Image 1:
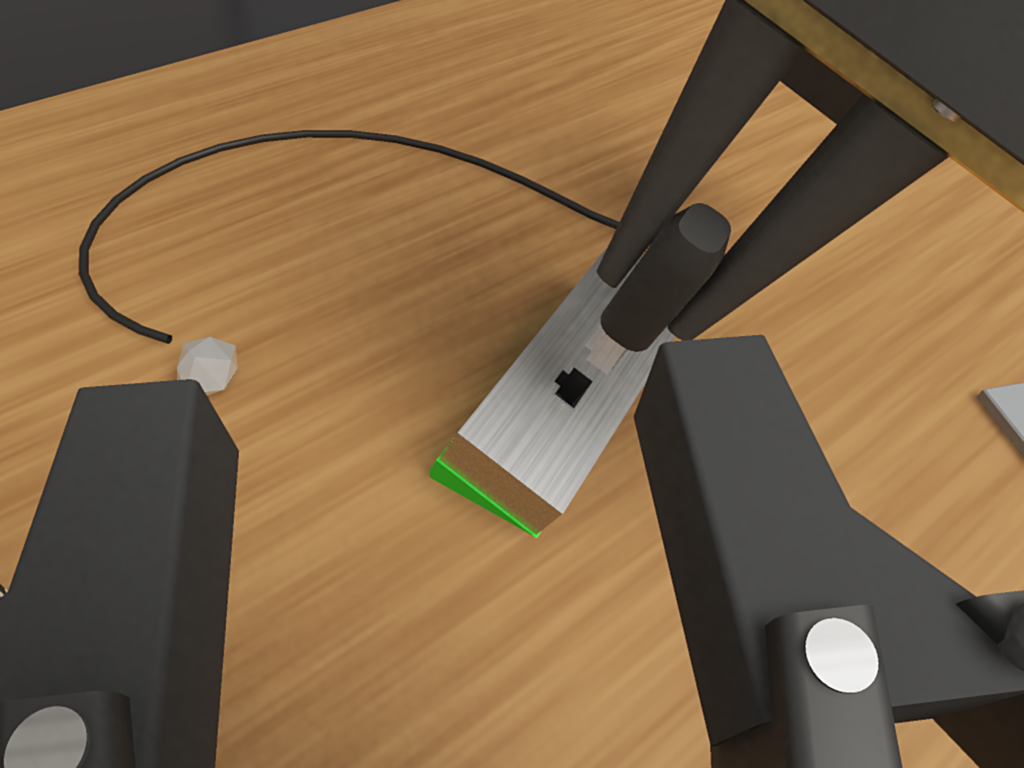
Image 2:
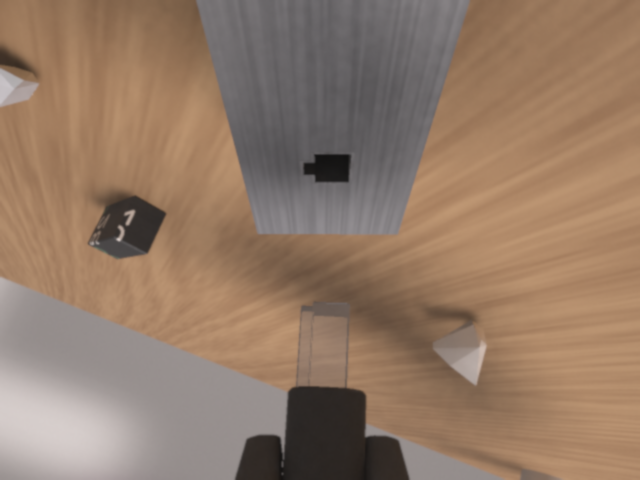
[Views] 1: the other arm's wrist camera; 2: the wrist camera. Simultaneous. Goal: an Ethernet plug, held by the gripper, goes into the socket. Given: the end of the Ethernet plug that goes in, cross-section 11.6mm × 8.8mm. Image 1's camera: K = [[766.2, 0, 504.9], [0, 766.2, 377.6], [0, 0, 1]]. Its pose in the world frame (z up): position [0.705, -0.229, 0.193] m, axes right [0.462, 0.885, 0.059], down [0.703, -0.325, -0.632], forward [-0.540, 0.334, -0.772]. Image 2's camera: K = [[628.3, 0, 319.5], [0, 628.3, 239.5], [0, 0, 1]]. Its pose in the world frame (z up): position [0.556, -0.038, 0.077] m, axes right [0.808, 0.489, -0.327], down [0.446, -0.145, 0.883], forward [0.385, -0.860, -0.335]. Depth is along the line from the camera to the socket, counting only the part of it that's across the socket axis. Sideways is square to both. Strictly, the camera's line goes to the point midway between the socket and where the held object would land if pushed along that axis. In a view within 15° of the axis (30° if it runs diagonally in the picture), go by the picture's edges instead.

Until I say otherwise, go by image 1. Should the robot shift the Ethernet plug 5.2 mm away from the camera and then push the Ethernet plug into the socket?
No. Swing the Ethernet plug's back end 2° right, pivoting on its tip. Then make that move, and push it straight in.
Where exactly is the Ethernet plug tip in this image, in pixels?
[606, 352]
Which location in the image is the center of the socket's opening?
[574, 387]
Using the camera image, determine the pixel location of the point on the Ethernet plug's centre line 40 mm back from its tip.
[682, 256]
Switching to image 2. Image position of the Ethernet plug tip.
[330, 309]
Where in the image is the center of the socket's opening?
[332, 168]
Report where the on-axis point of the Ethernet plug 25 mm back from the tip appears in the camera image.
[324, 451]
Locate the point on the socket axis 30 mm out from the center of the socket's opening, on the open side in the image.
[332, 320]
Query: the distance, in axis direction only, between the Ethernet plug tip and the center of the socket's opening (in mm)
26.7 mm
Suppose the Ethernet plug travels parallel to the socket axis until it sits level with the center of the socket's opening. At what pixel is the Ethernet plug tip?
[331, 180]
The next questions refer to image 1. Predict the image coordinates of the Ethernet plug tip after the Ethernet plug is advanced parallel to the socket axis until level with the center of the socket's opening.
[565, 399]
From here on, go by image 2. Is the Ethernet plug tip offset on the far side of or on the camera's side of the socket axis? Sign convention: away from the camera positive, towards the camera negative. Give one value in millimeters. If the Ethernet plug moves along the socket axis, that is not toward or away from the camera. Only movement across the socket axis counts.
5.2
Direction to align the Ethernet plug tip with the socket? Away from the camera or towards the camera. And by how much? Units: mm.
Towards, 5.2 mm
